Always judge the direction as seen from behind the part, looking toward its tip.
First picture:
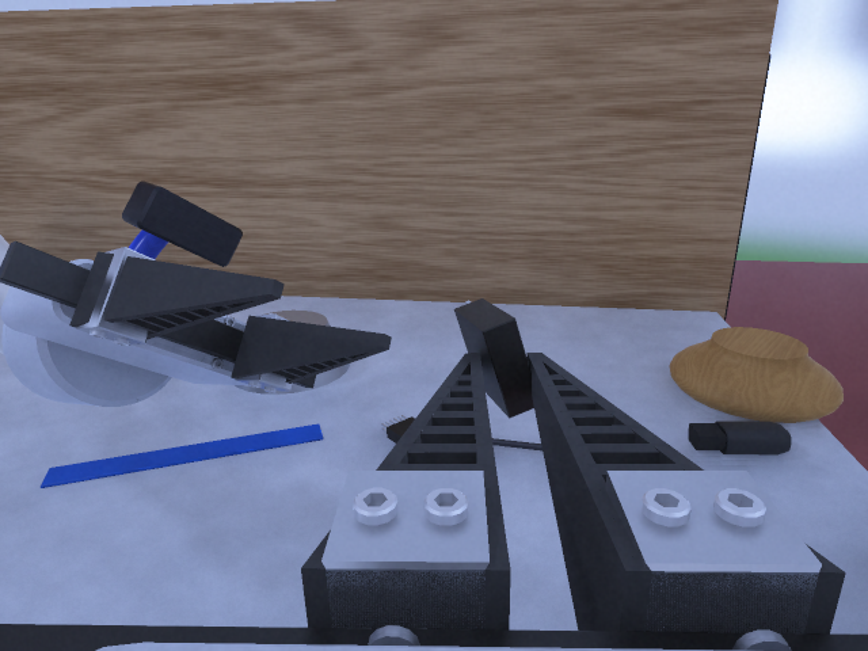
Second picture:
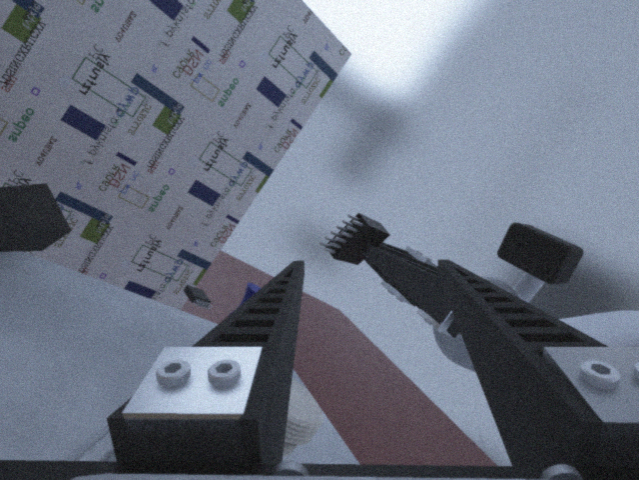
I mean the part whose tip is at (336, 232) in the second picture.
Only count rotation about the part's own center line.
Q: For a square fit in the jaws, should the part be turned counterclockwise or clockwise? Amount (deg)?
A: Clockwise, 17.2°
